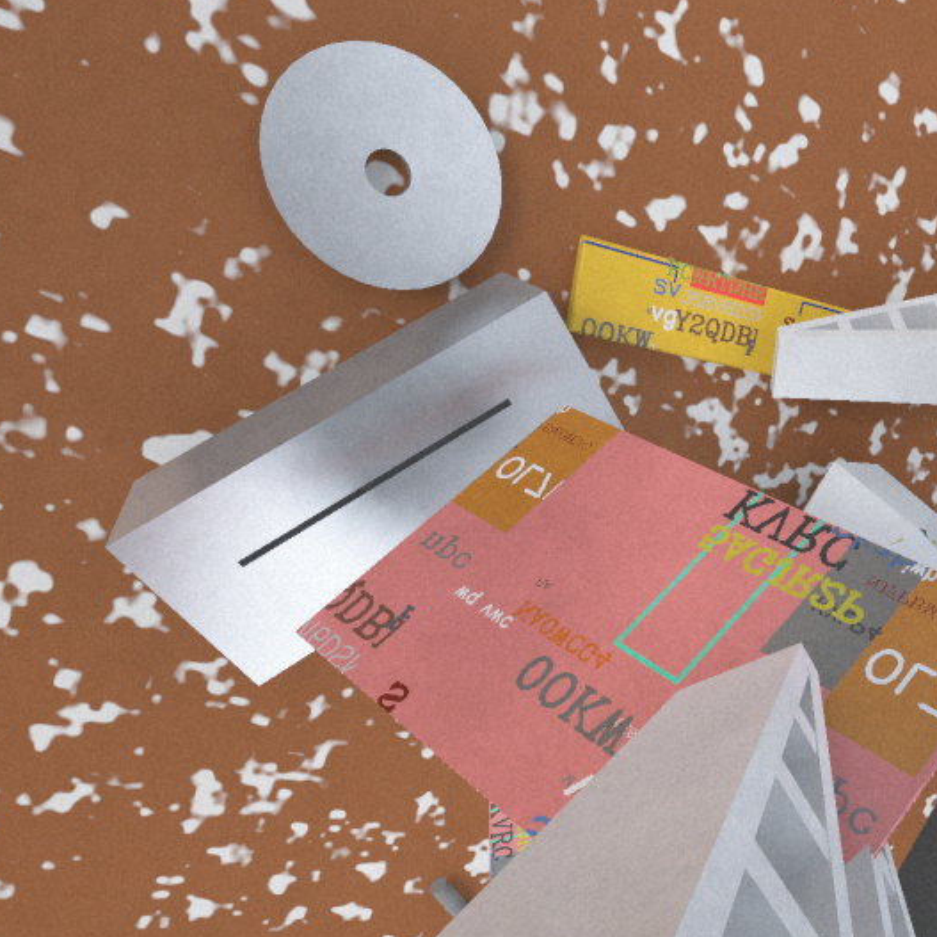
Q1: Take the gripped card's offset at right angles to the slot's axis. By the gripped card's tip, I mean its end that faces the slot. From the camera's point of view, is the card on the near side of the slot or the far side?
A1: The near side.
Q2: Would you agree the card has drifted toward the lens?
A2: Yes
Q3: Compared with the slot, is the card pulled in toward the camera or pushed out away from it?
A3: Pulled in
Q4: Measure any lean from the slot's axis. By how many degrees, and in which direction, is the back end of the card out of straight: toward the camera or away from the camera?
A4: 12°, away from the camera
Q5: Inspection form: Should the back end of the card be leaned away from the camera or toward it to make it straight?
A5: The back end should be leaned 12° toward the camera.
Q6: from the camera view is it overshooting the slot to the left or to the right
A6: to the right
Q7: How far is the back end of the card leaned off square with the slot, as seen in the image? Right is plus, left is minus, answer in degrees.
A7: 21°
